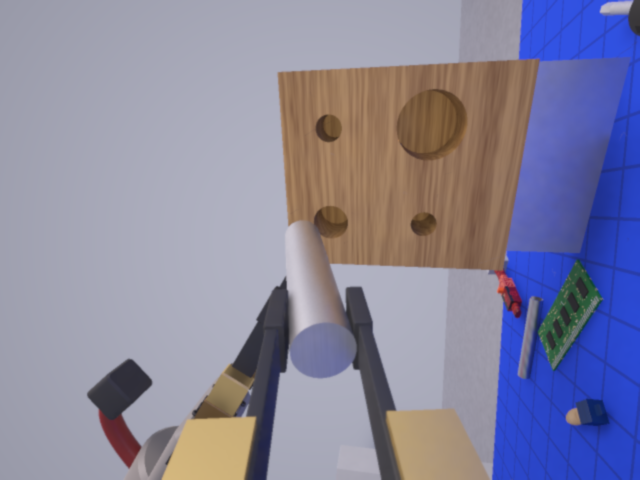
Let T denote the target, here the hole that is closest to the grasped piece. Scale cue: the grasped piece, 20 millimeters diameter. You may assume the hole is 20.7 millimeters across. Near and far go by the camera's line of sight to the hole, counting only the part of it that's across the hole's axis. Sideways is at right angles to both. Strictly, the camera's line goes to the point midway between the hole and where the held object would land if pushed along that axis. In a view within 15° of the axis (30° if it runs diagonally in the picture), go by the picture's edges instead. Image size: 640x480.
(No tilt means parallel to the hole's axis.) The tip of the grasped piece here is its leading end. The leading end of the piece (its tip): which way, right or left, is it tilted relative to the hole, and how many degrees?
Left, 13°

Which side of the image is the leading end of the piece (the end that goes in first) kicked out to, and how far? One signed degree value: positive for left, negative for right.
13°

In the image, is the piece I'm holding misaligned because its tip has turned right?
No

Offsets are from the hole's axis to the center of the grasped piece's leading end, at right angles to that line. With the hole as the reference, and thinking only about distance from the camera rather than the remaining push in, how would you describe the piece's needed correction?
Closer to the camera

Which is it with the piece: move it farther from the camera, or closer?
Move it closer to the camera, 9.9 mm.

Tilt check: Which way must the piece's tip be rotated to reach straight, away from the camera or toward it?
The tip must be rotated 8° toward the camera.

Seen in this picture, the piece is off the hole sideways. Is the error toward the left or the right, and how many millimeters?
Toward the left, 10.9 mm
